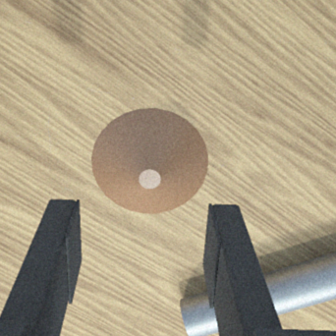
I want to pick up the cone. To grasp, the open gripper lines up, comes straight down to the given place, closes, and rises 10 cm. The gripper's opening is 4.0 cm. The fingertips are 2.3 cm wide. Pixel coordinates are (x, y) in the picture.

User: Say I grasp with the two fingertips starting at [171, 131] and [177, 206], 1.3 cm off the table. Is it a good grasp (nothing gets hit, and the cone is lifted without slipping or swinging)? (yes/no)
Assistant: no
